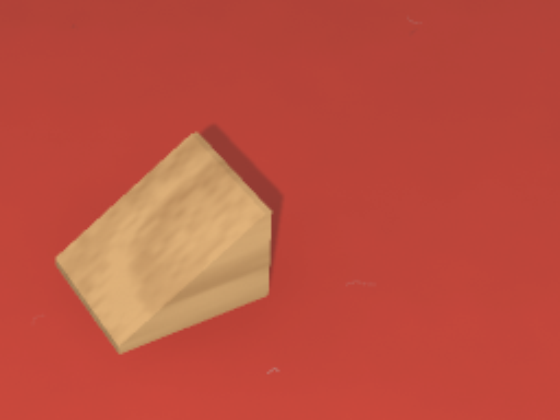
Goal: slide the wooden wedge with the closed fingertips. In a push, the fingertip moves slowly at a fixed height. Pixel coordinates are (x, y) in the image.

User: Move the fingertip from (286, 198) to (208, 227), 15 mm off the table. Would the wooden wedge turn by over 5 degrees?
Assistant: No

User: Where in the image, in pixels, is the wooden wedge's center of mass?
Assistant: (180, 244)

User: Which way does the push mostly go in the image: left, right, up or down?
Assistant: left
